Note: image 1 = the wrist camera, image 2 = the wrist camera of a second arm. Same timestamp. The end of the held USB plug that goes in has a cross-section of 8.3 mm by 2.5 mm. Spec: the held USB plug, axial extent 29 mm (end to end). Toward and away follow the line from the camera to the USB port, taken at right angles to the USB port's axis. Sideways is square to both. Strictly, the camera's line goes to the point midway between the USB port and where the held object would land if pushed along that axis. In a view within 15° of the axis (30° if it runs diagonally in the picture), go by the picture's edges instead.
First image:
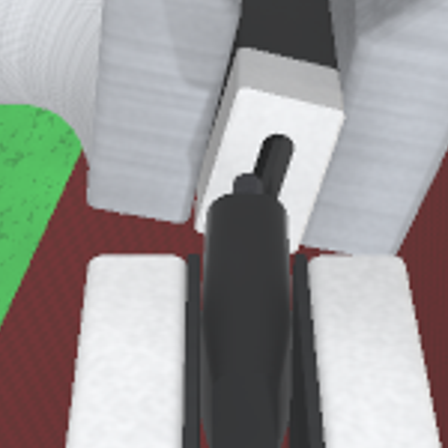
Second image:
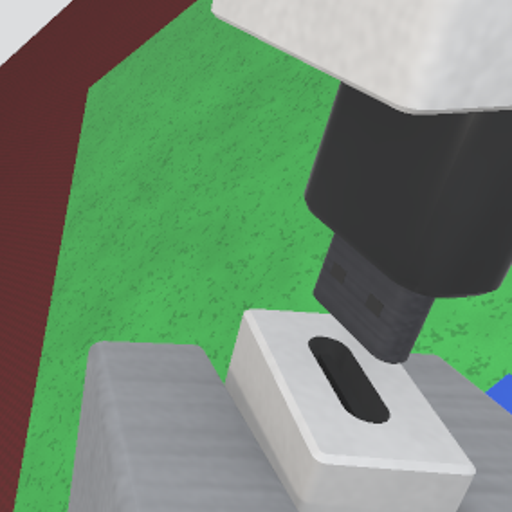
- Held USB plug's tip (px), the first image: [246, 212]
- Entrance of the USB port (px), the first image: [268, 175]
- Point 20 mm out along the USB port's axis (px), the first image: [273, 314]
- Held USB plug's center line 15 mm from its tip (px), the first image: [246, 312]
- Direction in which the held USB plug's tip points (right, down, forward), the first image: [0.02, -0.46, 0.89]
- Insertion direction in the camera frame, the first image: [0.01, -0.49, 0.87]
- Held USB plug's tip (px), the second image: [356, 325]
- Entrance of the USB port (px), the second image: [346, 376]
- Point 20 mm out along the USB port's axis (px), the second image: [447, 98]
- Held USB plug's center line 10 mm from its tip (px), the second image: [406, 201]
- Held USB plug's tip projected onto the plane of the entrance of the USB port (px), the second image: [347, 350]
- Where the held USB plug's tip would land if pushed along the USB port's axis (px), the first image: [246, 199]

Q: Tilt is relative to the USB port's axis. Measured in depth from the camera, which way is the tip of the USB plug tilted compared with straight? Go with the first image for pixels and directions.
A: Away from the camera

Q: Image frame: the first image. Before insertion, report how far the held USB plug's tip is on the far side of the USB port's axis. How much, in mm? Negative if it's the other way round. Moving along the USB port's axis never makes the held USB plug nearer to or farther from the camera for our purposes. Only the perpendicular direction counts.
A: 2.4

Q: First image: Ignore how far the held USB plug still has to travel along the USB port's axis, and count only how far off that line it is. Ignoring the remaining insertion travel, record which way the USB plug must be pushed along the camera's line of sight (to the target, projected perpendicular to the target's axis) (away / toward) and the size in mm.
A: Toward, 2.4 mm

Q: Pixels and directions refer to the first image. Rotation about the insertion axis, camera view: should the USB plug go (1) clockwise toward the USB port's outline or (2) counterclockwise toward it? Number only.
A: 1

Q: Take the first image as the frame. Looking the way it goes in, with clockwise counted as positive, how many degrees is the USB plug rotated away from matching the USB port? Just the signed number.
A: -15

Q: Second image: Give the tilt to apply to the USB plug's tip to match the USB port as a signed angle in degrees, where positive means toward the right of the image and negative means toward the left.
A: +2°
